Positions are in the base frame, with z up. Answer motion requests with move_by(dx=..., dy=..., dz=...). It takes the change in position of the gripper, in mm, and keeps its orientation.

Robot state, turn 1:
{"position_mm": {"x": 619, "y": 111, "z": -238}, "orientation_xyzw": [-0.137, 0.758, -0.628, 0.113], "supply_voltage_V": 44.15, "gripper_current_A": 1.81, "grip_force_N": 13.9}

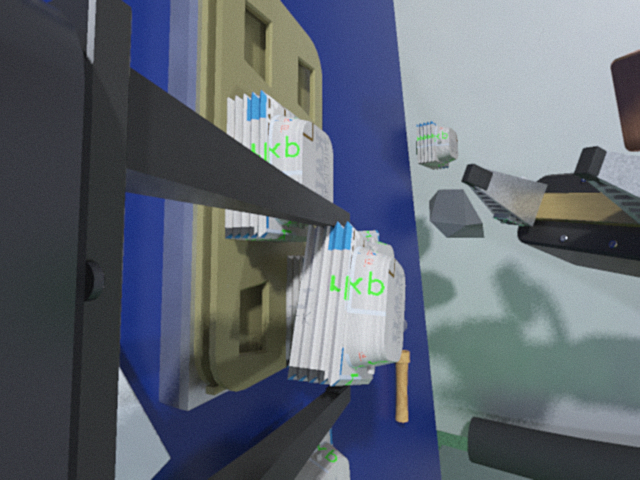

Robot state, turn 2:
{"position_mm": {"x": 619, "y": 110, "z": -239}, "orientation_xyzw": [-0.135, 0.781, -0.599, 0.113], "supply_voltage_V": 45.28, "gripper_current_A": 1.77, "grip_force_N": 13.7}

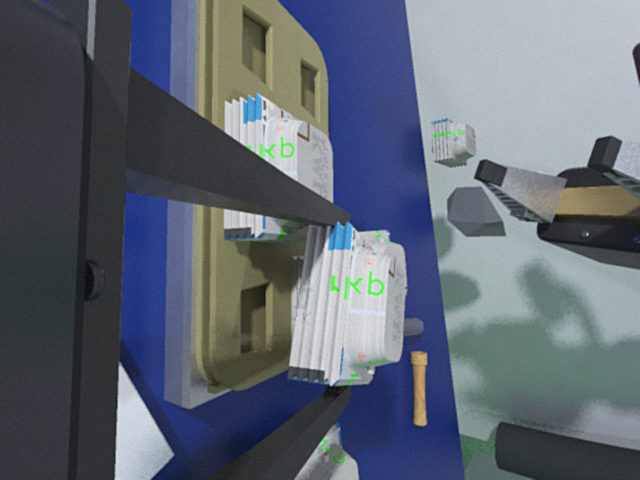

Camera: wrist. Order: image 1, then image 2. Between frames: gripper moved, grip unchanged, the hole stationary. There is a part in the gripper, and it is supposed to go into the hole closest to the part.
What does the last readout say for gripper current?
1.77 A
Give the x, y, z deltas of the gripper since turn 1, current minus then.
{"x": 0, "y": -1, "z": -1}
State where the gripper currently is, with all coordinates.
{"x": 619, "y": 110, "z": -239}
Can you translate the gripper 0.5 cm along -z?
move_by(dx=0, dy=0, dz=-5)
